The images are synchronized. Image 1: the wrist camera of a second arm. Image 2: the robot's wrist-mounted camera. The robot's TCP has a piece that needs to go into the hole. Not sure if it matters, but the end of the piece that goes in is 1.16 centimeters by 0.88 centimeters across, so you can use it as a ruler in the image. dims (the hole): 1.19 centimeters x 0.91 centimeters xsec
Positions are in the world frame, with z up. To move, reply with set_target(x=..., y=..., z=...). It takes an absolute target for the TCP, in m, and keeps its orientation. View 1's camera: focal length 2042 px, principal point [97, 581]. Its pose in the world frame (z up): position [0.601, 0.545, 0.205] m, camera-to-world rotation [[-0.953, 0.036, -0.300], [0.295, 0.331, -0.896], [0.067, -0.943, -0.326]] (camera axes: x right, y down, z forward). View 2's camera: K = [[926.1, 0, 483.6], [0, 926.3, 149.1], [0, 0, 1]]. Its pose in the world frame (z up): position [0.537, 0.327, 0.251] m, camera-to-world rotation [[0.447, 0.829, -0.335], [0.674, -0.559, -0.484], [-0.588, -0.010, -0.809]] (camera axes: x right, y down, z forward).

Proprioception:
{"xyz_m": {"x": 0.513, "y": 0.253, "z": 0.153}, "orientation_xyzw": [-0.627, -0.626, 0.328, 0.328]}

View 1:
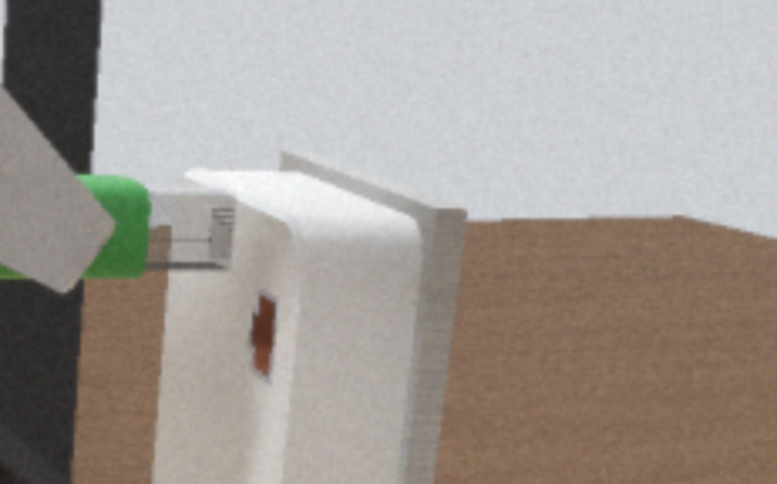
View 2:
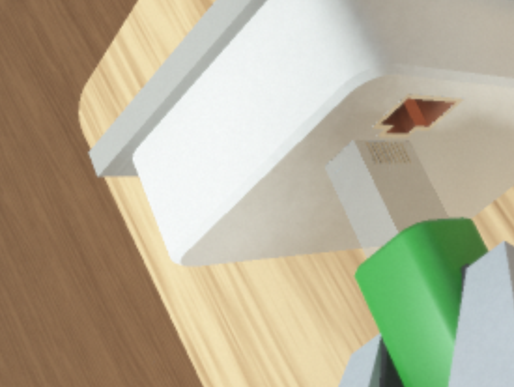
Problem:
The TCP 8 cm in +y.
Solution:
set_target(x=0.513, y=0.333, z=0.153)
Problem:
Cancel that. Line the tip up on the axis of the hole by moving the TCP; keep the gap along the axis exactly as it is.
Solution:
set_target(x=0.513, y=0.253, z=0.136)
